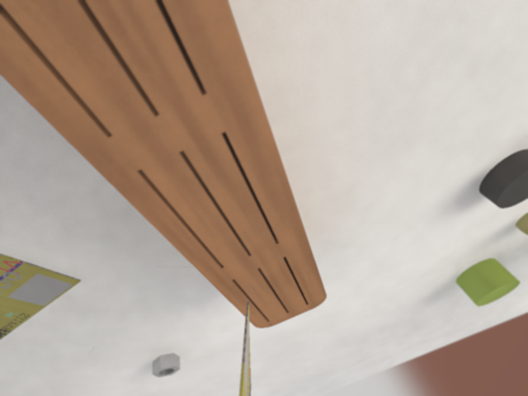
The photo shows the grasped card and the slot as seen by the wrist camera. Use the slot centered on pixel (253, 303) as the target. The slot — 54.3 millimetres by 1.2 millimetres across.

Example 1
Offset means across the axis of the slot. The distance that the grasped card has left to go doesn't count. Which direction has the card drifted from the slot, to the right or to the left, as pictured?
It has drifted to the left.
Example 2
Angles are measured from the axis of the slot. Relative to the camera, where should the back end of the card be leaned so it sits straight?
Away from the camera
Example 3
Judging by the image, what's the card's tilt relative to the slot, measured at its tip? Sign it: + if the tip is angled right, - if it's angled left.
13.5°
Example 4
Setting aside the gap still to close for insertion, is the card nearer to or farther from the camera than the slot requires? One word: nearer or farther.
farther
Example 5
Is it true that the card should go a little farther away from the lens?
No
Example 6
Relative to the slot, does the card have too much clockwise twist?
Yes.
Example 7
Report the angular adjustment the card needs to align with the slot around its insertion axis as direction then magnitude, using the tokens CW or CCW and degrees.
CCW 20.7
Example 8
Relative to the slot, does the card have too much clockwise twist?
Yes.
